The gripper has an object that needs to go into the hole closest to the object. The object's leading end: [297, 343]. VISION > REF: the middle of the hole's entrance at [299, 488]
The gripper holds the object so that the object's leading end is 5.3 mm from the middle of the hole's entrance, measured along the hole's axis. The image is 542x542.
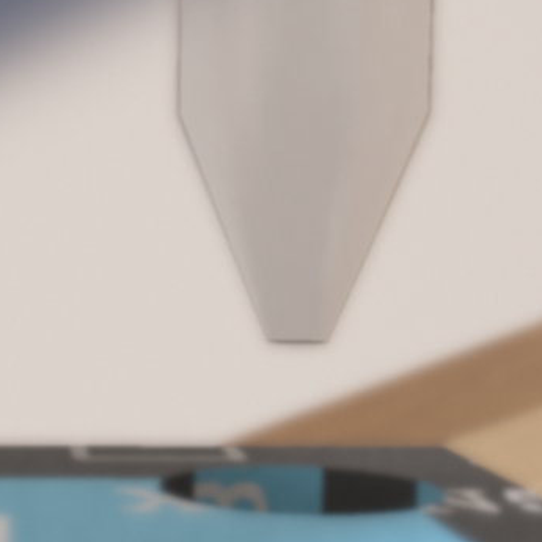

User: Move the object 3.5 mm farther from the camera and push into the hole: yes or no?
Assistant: No. That move goes the wrong way. Move the object 3.5 mm closer to the camera. Then slide it straight in.
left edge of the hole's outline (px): [157, 483]
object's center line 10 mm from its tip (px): [302, 89]
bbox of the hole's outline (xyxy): [157, 465, 445, 516]
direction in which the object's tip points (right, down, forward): [0.00, 1.00, 0.08]
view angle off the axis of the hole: 80°
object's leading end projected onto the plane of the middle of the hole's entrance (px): [294, 473]
